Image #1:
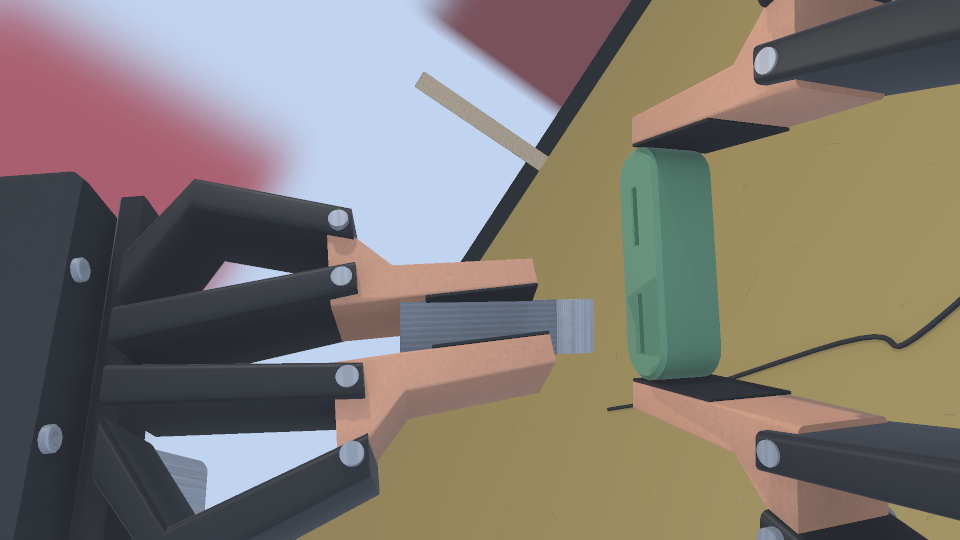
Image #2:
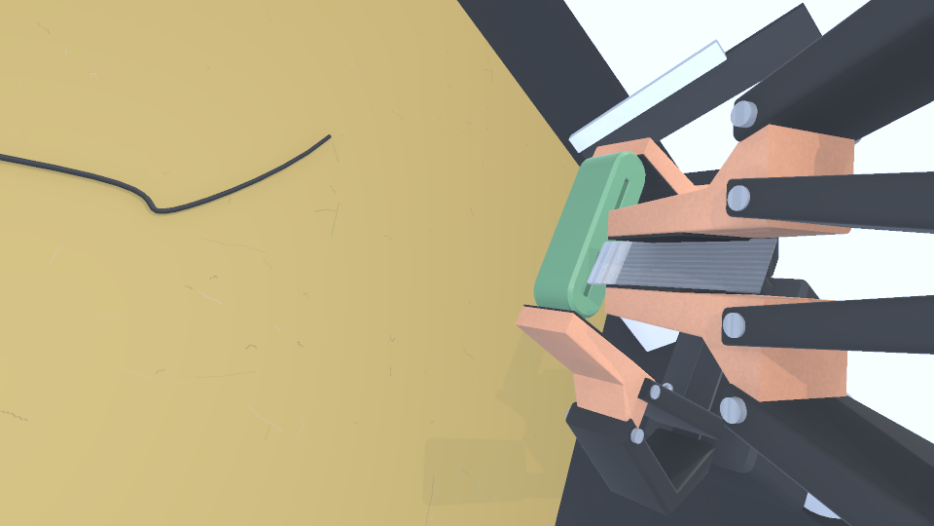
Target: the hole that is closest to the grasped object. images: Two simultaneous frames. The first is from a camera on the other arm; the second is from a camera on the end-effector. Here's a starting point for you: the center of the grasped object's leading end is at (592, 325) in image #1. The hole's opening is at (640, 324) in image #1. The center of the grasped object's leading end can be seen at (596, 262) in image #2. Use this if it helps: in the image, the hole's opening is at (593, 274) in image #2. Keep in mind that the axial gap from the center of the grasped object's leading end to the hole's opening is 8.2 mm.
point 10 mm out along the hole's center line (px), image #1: (603, 325)
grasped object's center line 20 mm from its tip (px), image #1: (517, 328)
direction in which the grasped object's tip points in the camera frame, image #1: [0.94, 0.00, 0.33]
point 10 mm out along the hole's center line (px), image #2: (619, 275)
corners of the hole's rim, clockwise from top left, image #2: (599, 252), (603, 255), (587, 297), (583, 294)
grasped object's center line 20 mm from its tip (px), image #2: (656, 263)
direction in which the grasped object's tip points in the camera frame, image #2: [-0.56, -0.01, 0.83]
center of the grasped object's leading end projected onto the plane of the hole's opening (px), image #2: (575, 262)
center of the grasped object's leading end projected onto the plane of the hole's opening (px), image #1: (621, 324)

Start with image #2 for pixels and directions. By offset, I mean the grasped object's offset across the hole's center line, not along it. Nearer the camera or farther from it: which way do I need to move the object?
Farther from it.

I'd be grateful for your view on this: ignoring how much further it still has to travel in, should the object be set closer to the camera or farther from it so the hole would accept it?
farther

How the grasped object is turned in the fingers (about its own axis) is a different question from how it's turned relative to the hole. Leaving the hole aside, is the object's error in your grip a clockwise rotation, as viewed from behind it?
Yes

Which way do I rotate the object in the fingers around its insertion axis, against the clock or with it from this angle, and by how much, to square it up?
Against the clock, 29°

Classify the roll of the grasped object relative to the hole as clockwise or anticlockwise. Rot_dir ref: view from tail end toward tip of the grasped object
clockwise

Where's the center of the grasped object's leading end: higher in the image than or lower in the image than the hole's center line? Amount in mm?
3 mm higher

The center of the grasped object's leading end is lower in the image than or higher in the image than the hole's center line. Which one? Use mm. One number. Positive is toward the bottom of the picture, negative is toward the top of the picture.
-3
